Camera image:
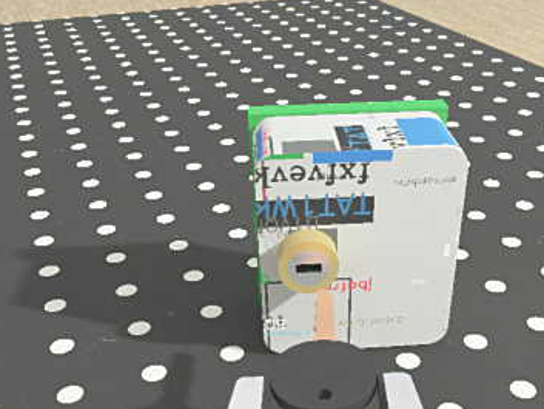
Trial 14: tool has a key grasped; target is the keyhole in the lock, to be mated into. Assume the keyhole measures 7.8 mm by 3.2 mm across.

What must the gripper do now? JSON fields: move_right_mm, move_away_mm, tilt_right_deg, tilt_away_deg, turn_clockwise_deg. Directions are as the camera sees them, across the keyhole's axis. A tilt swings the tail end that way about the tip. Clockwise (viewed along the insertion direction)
{"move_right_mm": -2.3, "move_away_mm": -4.8, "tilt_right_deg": 5, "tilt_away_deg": 0, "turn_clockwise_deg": 1}
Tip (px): [320, 292]
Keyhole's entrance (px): [308, 268]
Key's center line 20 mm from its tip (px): [322, 333]
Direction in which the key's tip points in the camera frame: [-0.01, -0.56, 0.83]
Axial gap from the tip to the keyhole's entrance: 7 mm
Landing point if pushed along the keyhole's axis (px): [318, 279]
